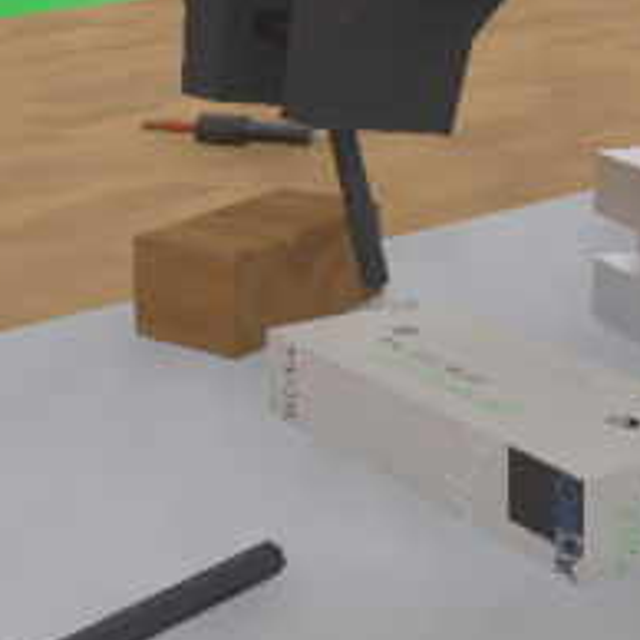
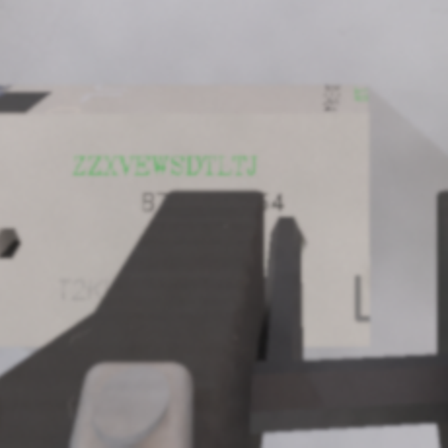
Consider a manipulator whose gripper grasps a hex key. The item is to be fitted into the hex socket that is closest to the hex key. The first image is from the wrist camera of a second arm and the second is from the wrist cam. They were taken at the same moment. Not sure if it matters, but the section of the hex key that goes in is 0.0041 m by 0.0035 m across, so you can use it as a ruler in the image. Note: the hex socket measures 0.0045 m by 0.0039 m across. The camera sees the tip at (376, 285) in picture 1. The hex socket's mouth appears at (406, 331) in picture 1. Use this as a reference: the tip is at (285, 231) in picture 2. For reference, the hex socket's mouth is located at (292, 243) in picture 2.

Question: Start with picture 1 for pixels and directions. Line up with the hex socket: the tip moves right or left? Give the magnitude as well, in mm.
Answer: 4.2 mm right

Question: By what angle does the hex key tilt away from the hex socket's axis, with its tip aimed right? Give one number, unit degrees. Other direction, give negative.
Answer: +11.4

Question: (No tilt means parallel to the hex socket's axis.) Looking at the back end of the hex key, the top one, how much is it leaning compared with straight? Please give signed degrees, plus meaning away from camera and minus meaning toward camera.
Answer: -3.7°

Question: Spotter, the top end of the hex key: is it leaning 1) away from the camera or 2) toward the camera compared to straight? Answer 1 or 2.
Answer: 2

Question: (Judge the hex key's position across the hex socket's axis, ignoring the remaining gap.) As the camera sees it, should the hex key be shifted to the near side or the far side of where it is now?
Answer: the far side

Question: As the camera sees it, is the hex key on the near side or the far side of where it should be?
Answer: the near side
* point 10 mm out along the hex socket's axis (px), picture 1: (406, 266)
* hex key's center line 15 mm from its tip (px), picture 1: (354, 188)
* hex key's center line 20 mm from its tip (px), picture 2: (283, 292)
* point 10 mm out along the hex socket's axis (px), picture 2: (285, 287)
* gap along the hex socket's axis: 8.0 mm
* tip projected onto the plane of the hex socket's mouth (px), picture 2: (291, 200)
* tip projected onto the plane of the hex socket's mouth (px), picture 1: (376, 337)

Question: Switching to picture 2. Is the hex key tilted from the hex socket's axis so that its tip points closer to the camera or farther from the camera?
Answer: farther
